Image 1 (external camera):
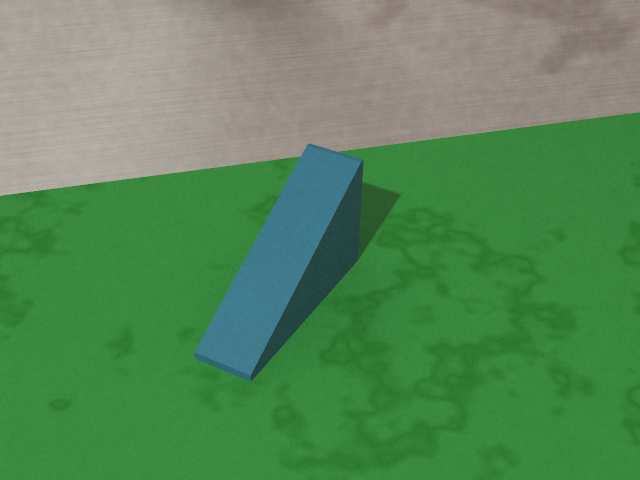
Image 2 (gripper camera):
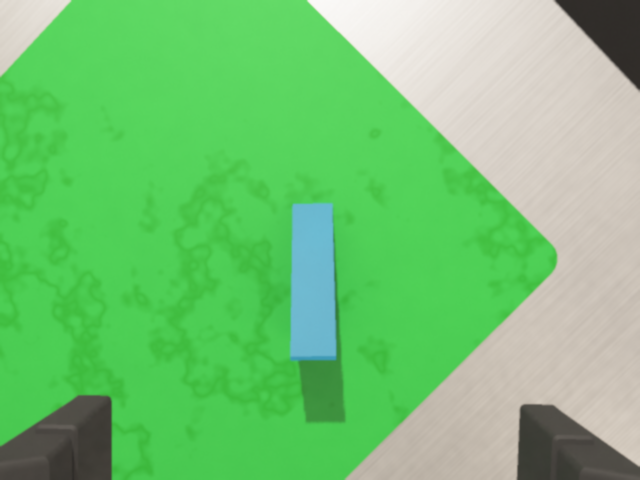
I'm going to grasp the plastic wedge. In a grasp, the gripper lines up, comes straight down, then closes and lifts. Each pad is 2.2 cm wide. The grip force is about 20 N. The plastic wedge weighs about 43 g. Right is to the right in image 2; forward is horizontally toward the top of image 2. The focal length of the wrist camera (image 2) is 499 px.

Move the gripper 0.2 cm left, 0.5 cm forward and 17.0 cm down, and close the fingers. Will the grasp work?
Yes.

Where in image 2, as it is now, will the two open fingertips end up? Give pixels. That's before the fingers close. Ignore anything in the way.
(236, 296) and (390, 300)

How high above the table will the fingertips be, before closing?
2.5 cm

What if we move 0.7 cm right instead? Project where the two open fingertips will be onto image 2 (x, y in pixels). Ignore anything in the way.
(147, 453) and (550, 461)

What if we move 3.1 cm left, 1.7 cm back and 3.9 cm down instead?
(61, 446) and (353, 452)

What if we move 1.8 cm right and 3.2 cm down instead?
(227, 397) and (536, 403)

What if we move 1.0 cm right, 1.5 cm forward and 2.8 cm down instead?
(192, 348) and (512, 355)
